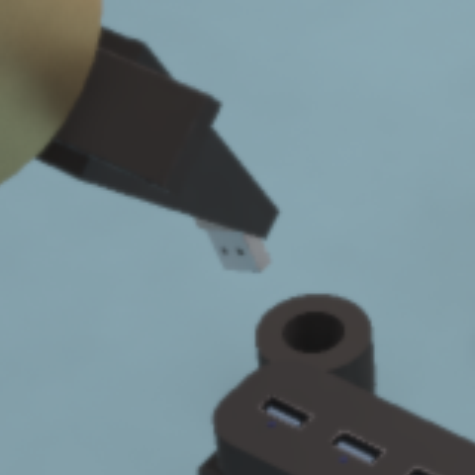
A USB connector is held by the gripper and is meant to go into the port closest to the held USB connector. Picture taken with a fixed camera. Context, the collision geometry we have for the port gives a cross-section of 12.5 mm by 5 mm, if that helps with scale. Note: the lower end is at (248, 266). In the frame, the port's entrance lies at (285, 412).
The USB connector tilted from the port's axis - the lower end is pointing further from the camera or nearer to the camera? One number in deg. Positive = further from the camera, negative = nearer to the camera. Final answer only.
-14
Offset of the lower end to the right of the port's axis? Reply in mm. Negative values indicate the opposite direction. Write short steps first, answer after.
Lower end at (248, 266), port at (285, 412)
Gap along the axis ≈ 46.0 mm
Pushed straight in, it lands at (265, 413)
Its miss has a component of 20.1 px to the left
Scale that way ≈ 4.18 px/mm
Offset = 20.1 / 4.18 = 4.8 mm
So: -4.8
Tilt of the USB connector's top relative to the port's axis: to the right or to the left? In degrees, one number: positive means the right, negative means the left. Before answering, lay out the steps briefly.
Lower end at (248, 266)
10 mm back along its center line: (231, 229)
If it were straight, that would be at (244, 232)
The difference has a component of 13.1 px to the left
At about 4.47 px/mm, that's 13.1 / 4.47 = 2.9 mm
Its top leans asin(2.9 / 10) = 17° that way, so its lower end points to the right
So: -17
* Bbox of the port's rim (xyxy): [258, 396, 312, 428]
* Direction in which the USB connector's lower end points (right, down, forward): [0.35, 0.76, 0.54]
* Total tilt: 22°
